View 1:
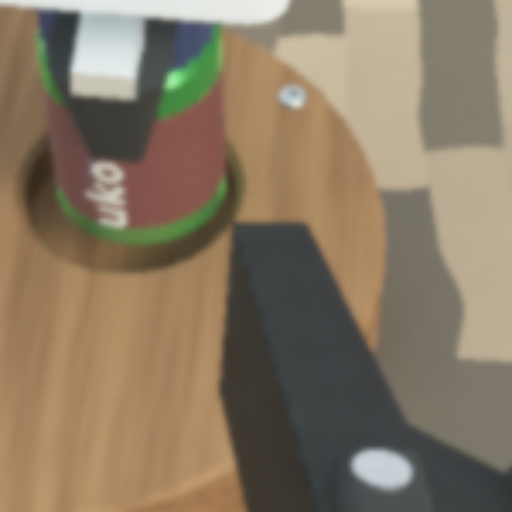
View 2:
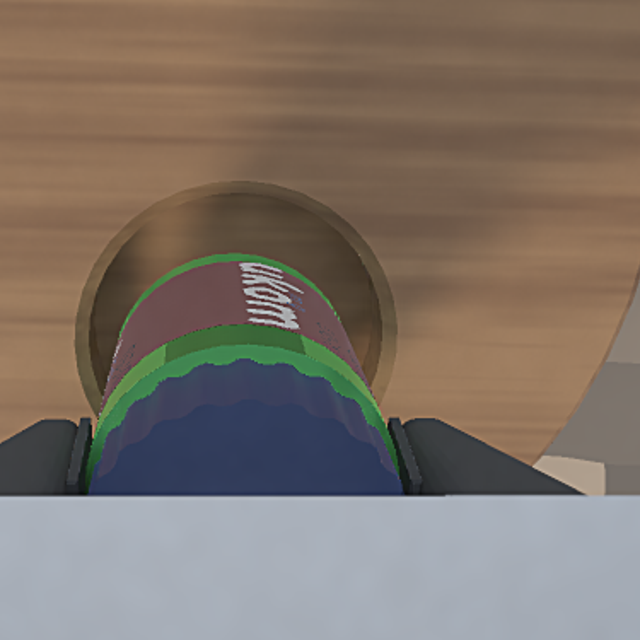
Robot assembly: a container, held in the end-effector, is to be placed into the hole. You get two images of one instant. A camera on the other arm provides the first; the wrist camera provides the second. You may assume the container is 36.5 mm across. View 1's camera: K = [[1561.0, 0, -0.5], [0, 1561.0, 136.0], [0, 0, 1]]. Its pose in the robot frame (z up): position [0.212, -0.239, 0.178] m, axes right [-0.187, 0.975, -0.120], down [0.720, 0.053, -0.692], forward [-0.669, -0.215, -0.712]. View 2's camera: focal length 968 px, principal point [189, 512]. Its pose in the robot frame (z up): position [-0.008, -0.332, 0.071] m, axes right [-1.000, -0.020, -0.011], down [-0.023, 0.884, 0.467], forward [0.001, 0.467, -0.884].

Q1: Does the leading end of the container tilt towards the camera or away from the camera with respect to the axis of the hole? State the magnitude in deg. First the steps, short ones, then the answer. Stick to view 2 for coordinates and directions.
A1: If it were straight, the container would be seen about 19° from end-on
It's seen about 19° from end-on
Its back end leans 19 - 19 = 0°
So: 0 degrees
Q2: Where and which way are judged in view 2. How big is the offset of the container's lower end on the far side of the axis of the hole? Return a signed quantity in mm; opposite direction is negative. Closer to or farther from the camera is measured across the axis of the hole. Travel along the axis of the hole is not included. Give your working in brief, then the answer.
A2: View 2: leading end at [231, 367], hole at [235, 348]
View 1: leading end at [141, 185], hole at [128, 183]
Let g be the gap along the axis, d the offset away from view 2's camera, and s the offset to the right in view 2
s ≈ -0.9 mm
In view 2 it looks 2.8 mm out along the axis: 0.32 g + 0.95 d + 0.01 s = 2.8
In view 1 it looks -0.7 mm out along the axis: 0.67 g - 0.05 d + 0.74 s = -0.7
Solving: g = 0.2 mm, d = 2.9 mm
So: 2.9
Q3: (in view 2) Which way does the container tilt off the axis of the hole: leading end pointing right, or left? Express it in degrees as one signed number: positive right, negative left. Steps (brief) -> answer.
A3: Leading end at [231, 367]
30 mm back along its center line: [237, 443]
If it were straight, that would be at [237, 444]
The difference has a component of 0.0 px right
At about 7.68 px/mm, that's 0.0 / 7.68 = 0.0 mm
Its back end leans asin(0.0 / 30) = 0° that way
So: 0
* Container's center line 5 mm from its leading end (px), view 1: [140, 170]
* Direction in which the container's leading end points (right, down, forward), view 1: [0.12, 0.69, 0.71]
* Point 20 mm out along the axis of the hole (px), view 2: [239, 394]
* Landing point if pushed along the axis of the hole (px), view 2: [231, 366]
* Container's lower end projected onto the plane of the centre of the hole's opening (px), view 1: [141, 186]
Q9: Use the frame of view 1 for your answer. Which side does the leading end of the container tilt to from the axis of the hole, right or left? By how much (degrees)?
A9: 0 degrees
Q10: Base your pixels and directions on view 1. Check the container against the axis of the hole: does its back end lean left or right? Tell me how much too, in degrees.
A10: 0 degrees
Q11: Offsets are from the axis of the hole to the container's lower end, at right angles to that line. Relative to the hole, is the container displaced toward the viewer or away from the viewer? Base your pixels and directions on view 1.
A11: Toward the viewer
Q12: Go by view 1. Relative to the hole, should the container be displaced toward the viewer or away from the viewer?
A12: Away from the viewer
